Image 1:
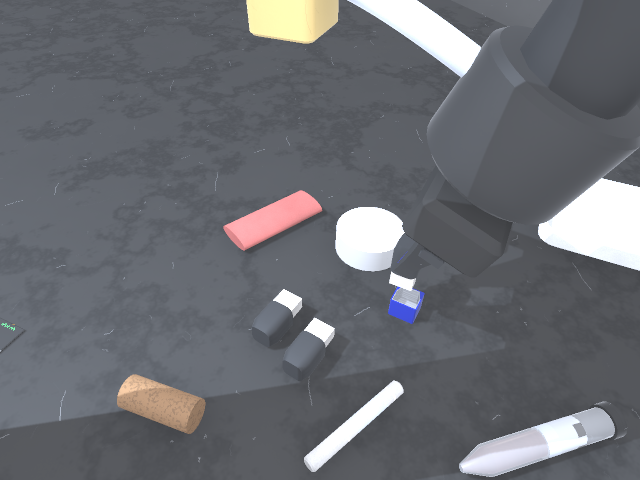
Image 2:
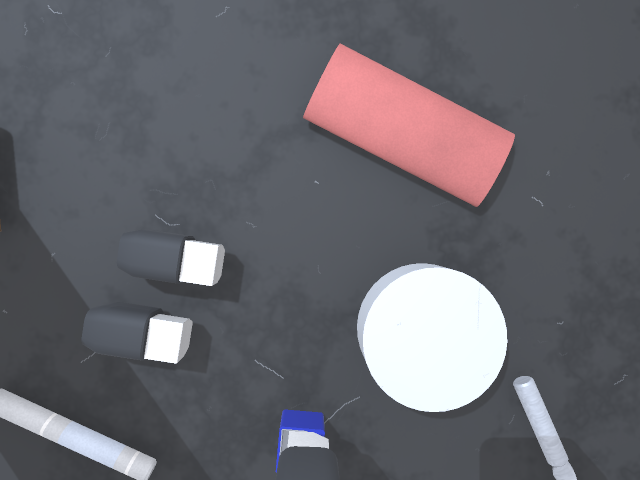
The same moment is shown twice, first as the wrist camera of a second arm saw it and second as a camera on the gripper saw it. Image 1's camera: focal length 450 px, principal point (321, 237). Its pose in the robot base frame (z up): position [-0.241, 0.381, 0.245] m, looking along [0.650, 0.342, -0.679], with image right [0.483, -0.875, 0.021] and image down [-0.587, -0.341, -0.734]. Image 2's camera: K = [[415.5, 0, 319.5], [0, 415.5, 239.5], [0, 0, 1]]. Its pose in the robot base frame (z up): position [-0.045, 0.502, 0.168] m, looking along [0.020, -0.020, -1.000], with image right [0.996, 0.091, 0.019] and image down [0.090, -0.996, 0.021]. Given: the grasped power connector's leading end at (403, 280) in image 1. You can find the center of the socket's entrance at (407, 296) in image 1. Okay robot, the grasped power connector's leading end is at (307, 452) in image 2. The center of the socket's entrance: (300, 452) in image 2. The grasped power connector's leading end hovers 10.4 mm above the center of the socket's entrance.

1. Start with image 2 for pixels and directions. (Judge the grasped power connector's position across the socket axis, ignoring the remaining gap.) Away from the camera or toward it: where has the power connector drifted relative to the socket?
Toward it
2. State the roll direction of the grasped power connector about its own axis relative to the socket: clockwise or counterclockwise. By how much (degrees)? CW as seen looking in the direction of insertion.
counterclockwise, 2.2°
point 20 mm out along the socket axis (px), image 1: (412, 275)
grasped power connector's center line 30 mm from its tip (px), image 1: (410, 247)
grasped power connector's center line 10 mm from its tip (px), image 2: (307, 469)
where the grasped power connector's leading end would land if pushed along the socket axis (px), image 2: (308, 437)
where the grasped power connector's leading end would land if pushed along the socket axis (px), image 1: (401, 290)
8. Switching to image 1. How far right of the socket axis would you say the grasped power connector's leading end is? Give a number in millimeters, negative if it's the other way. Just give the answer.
-5
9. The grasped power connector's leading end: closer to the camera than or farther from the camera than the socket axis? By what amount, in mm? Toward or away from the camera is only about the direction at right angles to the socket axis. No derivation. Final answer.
farther, 4 mm
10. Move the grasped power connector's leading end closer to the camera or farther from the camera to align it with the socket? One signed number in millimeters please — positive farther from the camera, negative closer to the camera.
-4
